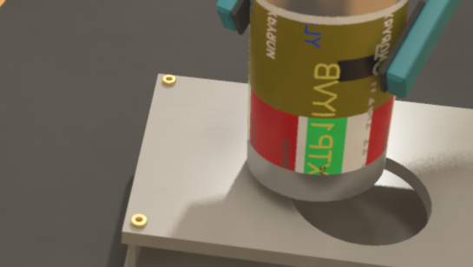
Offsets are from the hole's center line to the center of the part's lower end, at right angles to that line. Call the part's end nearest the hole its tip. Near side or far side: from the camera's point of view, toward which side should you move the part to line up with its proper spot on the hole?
Near side
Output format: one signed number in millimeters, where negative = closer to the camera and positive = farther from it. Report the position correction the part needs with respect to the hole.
-7
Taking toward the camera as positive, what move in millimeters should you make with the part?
7 mm
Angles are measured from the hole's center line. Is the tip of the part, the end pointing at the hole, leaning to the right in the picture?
Yes
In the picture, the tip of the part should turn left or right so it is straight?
left
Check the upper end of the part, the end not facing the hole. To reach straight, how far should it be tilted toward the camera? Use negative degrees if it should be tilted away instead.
2°
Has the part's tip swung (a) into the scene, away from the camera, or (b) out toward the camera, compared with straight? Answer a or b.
b
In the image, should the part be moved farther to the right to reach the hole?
Yes
